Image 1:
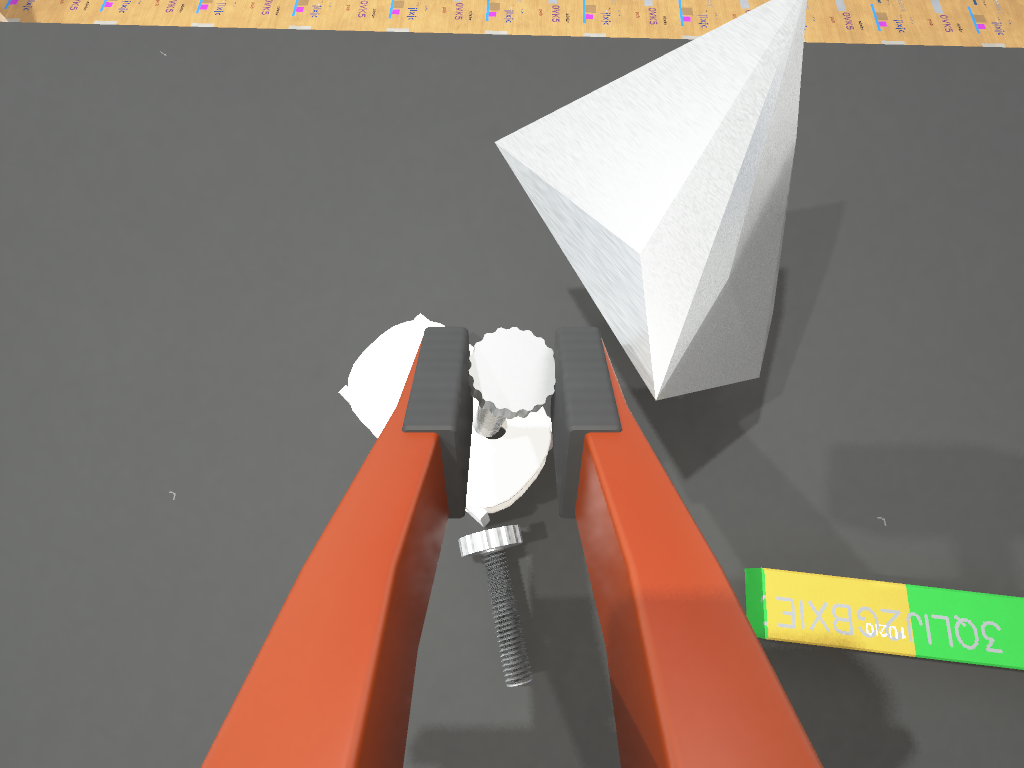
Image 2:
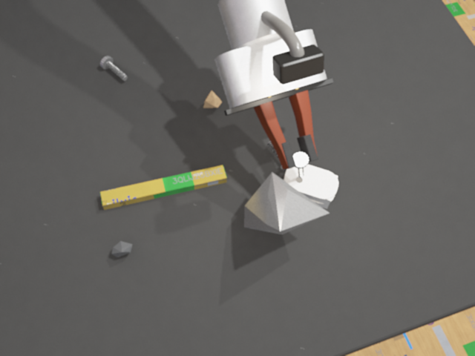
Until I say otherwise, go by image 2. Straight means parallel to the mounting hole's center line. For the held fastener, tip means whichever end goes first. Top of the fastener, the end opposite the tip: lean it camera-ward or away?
Away
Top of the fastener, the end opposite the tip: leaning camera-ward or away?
Camera-ward
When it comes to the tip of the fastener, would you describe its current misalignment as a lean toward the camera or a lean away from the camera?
Away
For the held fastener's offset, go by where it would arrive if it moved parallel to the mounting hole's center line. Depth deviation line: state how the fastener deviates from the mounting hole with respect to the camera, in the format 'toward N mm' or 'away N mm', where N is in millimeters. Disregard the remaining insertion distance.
away 2.7 mm
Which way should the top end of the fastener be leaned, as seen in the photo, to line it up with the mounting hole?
Right
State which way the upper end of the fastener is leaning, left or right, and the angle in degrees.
Left, 8 degrees
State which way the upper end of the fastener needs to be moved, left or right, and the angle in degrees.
Right, 8 degrees
